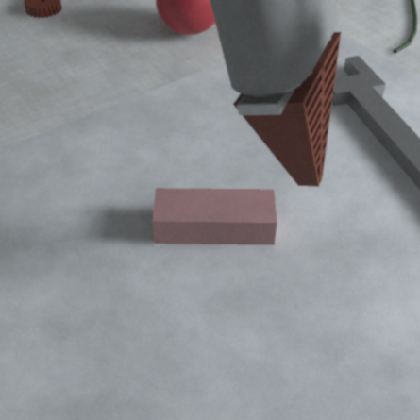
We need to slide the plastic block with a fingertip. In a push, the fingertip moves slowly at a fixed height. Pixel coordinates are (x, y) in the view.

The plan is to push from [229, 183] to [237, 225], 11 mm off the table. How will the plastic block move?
It slides, and turns clockwise by about 30° (seen from above).
